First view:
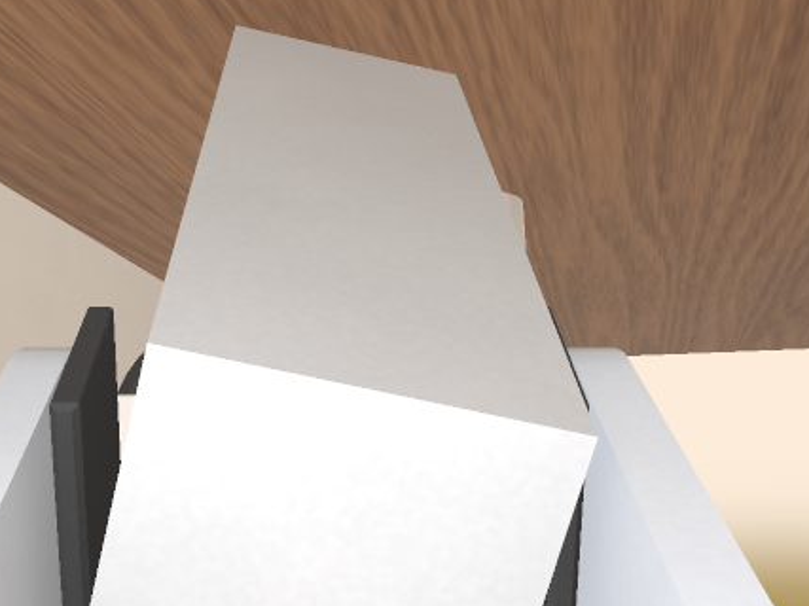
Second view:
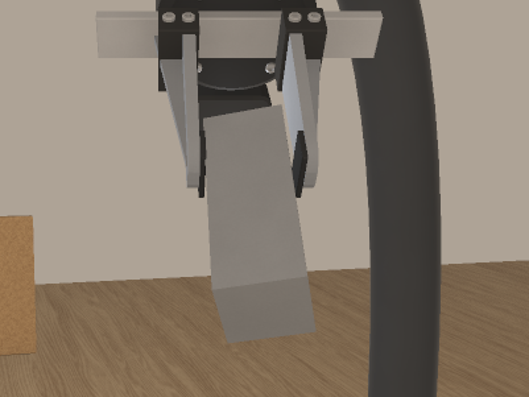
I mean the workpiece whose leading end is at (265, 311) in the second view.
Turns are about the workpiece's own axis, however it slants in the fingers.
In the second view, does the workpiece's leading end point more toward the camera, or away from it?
Toward

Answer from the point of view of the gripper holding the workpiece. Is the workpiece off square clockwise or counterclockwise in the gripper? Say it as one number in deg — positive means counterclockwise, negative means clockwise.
-13

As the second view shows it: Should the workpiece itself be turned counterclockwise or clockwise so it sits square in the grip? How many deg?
Clockwise, 13 deg
